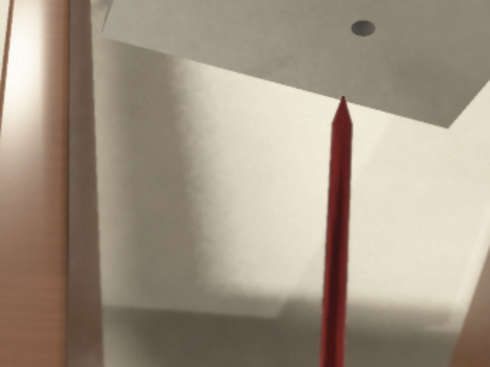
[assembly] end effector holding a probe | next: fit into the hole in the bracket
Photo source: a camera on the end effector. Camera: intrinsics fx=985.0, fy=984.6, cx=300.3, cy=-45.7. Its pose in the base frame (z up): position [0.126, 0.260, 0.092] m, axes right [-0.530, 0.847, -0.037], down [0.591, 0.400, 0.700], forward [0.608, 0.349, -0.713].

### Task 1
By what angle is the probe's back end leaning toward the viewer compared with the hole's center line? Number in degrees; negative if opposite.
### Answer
-4

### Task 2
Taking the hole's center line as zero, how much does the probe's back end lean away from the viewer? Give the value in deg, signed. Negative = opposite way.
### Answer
4

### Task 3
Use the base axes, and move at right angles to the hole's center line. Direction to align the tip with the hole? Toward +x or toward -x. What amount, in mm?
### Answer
-x, 1.6 mm

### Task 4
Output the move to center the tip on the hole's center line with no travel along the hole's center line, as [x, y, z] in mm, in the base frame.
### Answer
[-1.6, 1.3, 0.0]

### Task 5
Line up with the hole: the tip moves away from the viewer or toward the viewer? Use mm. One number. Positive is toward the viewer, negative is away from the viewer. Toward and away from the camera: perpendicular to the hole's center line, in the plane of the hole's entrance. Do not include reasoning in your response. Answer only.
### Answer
0.6

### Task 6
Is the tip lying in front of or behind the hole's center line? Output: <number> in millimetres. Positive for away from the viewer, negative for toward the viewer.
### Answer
0.6

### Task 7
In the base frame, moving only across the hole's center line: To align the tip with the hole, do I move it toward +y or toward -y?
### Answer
+y

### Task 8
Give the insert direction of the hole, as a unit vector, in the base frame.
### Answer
[0.00, 0.00, -1.00]

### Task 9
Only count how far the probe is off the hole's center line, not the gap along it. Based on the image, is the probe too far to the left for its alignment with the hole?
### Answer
Yes

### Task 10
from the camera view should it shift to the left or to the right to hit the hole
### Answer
to the right

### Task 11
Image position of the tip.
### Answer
(343, 96)

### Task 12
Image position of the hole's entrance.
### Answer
(363, 28)

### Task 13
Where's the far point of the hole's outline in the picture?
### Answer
(363, 36)

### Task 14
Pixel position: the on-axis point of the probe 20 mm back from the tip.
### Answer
(334, 304)

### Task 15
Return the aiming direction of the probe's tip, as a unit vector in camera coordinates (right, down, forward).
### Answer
[0.06, -0.75, 0.66]

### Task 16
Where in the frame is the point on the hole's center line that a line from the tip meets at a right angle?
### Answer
(363, 93)

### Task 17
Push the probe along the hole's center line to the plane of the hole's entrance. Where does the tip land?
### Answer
(343, 31)

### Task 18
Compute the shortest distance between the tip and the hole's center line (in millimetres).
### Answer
2.0 mm
